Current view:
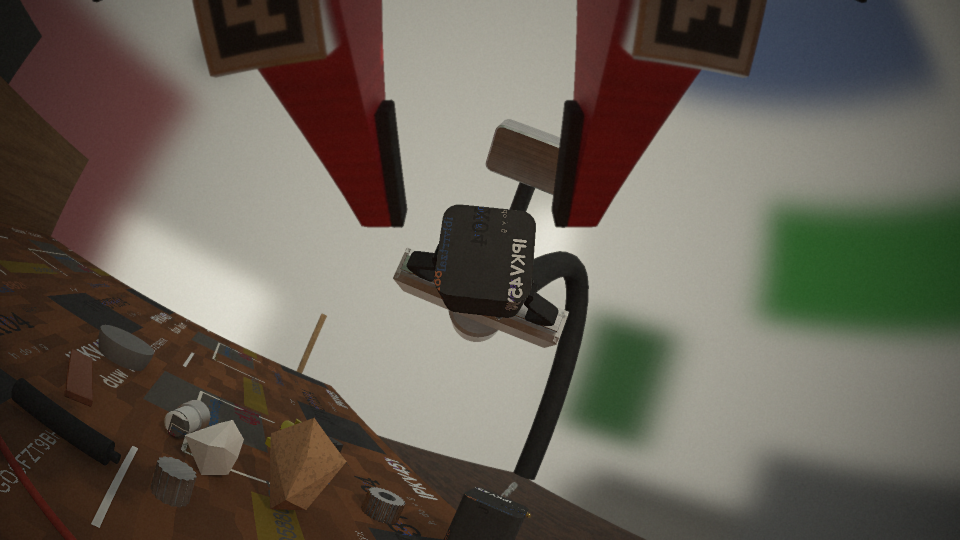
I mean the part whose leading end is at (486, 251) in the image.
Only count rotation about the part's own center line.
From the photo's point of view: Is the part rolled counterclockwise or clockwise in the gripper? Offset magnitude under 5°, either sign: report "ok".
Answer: Counterclockwise

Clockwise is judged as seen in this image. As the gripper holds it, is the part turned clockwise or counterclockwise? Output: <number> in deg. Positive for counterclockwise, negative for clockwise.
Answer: 16

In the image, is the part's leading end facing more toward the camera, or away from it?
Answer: Toward

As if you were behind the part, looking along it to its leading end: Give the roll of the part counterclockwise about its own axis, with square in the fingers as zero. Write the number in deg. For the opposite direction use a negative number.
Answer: -16
